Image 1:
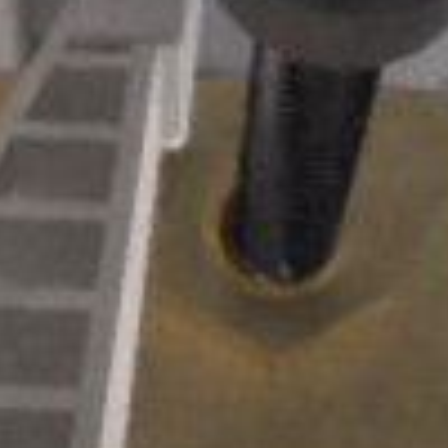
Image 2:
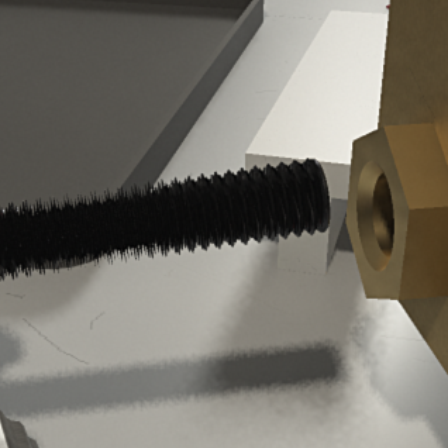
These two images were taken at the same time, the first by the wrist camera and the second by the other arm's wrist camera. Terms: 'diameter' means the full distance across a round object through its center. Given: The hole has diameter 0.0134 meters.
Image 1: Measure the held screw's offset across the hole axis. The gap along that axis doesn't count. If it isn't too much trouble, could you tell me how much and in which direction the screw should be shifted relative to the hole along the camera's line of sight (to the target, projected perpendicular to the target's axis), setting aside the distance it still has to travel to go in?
4.3 mm away from the camera
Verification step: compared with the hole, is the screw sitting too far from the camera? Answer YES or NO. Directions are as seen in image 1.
NO
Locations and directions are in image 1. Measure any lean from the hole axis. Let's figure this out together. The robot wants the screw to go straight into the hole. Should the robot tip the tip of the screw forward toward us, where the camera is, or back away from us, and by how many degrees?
Back away from us, 5 degrees.
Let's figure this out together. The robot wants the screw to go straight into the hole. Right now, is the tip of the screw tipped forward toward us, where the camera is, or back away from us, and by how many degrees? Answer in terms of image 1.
Forward toward us, 5 degrees.
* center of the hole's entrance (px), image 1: x=278, y=222
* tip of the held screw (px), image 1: x=282, y=236
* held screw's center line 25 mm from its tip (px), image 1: x=302, y=137
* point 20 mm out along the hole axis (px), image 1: x=291, y=163
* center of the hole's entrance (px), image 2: x=374, y=216
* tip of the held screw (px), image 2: x=320, y=195
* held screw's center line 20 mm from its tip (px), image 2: x=192, y=214
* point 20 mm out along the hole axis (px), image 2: x=249, y=225
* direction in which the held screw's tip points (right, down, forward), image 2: [0.99, -0.15, 0.08]
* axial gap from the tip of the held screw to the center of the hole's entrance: 9.0 mm
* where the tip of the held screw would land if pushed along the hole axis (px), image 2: x=377, y=190
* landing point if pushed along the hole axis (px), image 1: x=277, y=260
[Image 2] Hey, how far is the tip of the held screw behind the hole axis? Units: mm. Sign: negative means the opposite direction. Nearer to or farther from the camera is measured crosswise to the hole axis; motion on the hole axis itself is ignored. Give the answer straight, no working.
-2.0
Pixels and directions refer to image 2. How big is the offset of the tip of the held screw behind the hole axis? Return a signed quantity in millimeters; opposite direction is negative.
-2.0
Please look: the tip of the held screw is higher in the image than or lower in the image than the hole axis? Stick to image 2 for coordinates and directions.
higher
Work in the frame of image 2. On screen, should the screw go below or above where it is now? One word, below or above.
below
